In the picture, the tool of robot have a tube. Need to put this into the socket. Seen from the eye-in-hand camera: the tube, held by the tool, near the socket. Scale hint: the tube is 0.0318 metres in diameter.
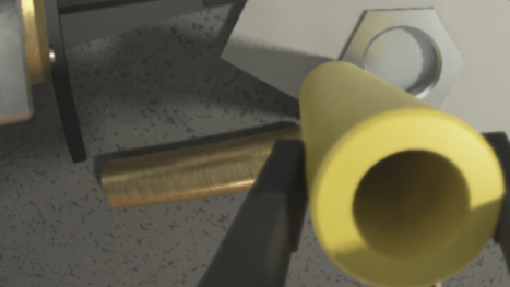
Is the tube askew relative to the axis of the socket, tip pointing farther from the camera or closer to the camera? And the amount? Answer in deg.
11° farther

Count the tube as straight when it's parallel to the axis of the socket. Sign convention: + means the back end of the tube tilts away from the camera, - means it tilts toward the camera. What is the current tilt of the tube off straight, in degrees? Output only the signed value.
-11

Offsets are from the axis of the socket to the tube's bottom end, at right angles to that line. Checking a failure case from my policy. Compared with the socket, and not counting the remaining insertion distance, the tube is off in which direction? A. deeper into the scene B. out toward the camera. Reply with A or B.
A

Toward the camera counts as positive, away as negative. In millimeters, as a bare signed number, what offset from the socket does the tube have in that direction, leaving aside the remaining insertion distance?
-8

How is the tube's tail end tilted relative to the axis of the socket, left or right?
Right

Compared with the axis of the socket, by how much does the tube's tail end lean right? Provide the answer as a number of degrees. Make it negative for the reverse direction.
8
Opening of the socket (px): (402, 65)
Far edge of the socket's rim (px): (405, 99)
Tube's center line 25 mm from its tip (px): (343, 108)
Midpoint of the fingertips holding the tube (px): (391, 164)
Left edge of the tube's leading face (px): (299, 103)
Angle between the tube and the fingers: 19°
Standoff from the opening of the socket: 13 mm
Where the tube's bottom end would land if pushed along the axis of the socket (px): (338, 89)
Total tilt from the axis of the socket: 13°
